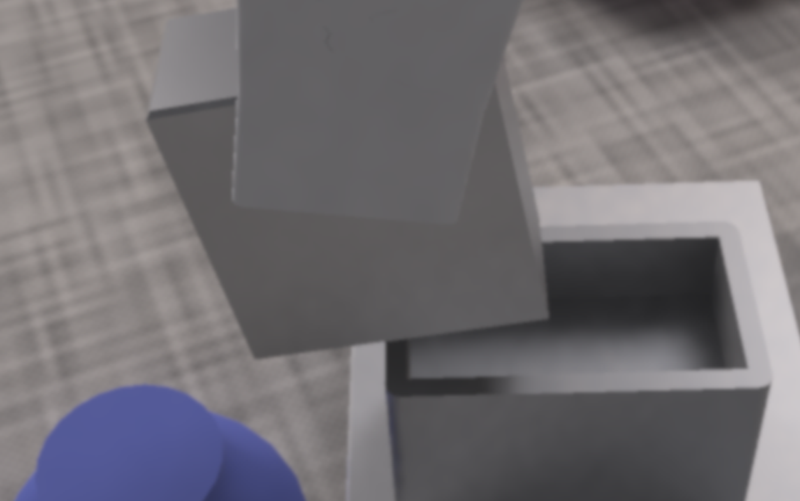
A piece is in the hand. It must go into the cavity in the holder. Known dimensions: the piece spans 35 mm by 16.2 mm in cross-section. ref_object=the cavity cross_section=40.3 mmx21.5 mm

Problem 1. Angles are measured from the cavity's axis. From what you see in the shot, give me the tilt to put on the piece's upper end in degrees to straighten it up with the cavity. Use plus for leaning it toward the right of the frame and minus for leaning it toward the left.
10°
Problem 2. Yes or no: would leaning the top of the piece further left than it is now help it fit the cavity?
no
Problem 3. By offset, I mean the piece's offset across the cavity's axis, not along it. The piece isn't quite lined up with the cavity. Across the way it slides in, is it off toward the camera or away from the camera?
toward
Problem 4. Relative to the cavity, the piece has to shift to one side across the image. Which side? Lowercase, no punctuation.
right
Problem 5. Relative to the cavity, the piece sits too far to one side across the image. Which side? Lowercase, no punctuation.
left
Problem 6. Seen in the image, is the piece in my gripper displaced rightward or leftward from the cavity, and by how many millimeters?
Leftward, 20.6 mm
